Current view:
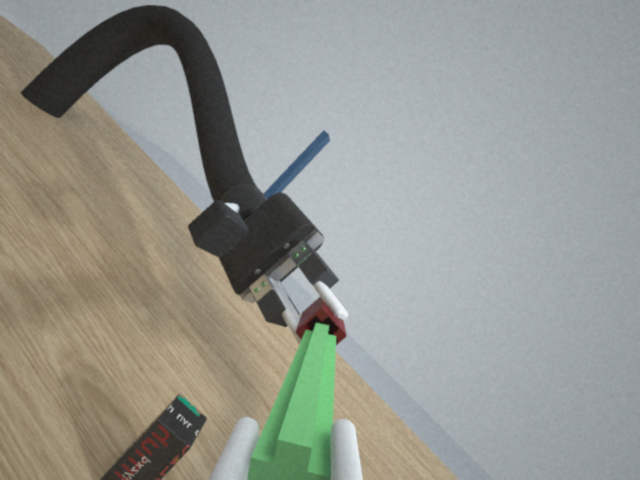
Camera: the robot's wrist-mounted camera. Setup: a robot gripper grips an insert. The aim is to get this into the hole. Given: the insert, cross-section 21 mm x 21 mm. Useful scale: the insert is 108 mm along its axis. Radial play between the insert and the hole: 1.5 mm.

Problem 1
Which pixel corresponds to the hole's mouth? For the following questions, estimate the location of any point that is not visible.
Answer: (320, 333)
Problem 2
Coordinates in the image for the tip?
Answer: (319, 339)
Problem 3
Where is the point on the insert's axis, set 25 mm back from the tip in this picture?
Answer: (316, 354)
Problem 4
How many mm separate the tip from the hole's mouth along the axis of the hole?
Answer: 5.4 mm
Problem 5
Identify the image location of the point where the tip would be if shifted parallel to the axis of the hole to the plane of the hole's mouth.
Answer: (320, 336)
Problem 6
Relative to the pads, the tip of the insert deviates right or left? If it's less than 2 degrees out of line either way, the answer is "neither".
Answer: Right
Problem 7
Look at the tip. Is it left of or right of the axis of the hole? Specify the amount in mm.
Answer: 0.5 mm left
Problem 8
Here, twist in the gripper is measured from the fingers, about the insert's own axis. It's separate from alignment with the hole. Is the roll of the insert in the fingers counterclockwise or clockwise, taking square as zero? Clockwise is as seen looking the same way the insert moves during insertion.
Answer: Clockwise
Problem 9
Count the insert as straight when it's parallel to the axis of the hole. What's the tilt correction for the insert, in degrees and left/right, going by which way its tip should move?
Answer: 3° left
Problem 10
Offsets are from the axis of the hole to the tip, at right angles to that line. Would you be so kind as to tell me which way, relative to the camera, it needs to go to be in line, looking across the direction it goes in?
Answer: Toward the camera
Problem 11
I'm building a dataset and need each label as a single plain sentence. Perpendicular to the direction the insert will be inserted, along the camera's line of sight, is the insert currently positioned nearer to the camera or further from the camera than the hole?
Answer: It is positioned further from the camera.
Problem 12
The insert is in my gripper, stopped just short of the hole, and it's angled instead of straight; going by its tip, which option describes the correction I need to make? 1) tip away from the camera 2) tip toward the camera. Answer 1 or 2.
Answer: 2
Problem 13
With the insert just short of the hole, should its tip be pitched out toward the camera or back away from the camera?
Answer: Out toward the camera
